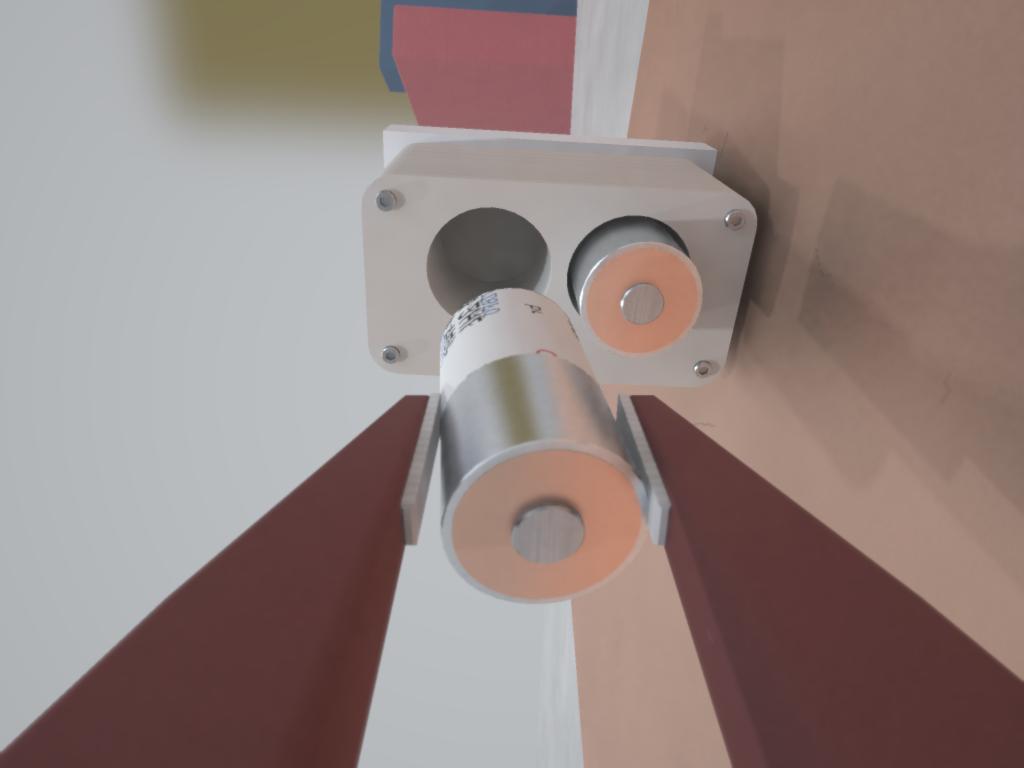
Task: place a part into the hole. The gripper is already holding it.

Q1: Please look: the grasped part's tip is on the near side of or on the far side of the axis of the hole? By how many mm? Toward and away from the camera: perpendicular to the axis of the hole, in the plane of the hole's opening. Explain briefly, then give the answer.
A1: Tip at (509, 352), hole at (489, 270)
Gap along the axis ≈ 33.8 mm
Pushed straight in, it lands at (508, 290)
Its miss has a component of 19.8 px to the far side
Scale that way ≈ 4.12 px/mm
Offset = 19.8 / 4.12 = 4.8 mm
Final answer: far side, 4.8 mm
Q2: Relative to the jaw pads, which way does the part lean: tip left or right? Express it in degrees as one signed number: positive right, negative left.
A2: -6
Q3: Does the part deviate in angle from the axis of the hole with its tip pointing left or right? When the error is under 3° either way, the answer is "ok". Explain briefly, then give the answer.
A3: Tip at (509, 352)
50 mm back along its center line: (547, 529)
If it were straight, that would be at (511, 529)
The difference has a component of 36.2 px right
At about 8.19 px/mm, that's 36.2 / 8.19 = 4.4 mm
Its back end leans asin(4.4 / 50) = 5° that way, so its tip points left
Final answer: left
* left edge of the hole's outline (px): (426, 268)
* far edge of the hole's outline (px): (488, 328)
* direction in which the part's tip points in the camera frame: [-0.10, -0.47, 0.87]
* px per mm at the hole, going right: 4.3
